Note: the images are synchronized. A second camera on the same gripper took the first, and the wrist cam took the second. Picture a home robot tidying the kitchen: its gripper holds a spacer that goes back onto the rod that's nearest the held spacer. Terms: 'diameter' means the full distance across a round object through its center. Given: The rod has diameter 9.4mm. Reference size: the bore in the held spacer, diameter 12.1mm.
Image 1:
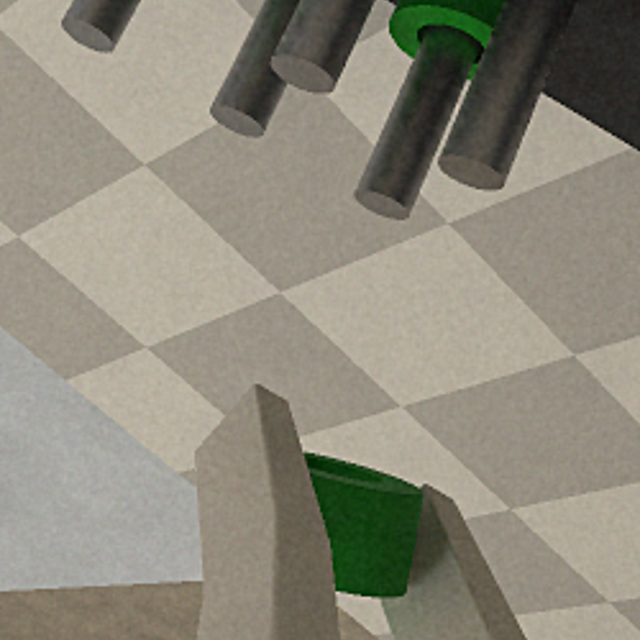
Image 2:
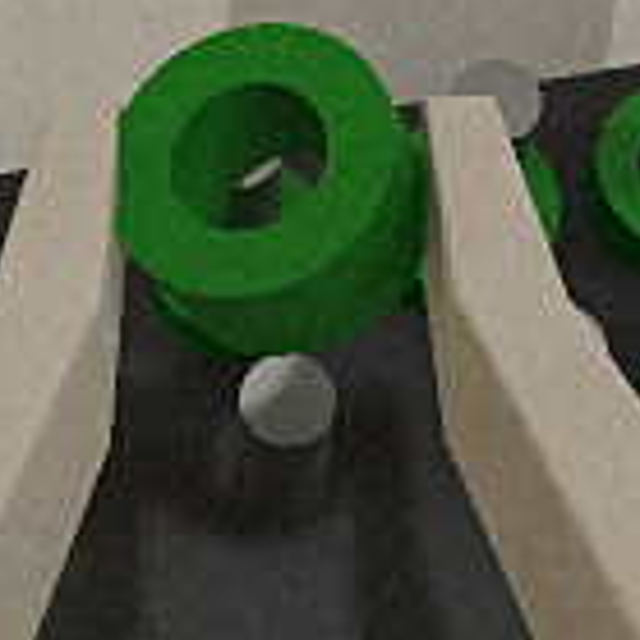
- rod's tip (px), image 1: [470, 173]
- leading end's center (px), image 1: [336, 468]
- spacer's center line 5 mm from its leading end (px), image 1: [328, 508]
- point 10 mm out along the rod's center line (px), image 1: [445, 236]
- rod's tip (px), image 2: [287, 399]
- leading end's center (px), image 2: [294, 223]
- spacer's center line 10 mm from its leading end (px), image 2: [256, 168]
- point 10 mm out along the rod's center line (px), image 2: [289, 372]
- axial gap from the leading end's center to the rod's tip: 44.1 mm
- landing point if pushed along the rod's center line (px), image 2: [288, 371]
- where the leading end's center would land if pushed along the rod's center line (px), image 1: [457, 174]

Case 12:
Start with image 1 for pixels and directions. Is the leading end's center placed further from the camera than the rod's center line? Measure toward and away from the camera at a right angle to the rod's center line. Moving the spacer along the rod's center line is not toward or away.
yes

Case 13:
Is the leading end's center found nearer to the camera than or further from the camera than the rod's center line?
further

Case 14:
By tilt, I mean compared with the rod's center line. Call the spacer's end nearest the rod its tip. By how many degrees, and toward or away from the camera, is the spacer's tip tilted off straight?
14 degrees, toward the camera.

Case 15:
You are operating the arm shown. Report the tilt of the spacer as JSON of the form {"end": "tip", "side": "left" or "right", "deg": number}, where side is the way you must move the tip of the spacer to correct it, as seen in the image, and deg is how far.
{"end": "tip", "side": "right", "deg": 11}

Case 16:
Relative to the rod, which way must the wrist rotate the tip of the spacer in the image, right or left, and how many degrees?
Right, 11 degrees

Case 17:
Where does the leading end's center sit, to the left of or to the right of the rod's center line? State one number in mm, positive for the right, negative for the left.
-1.6

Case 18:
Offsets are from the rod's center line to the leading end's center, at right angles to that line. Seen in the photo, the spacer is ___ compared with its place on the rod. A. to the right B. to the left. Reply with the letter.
B
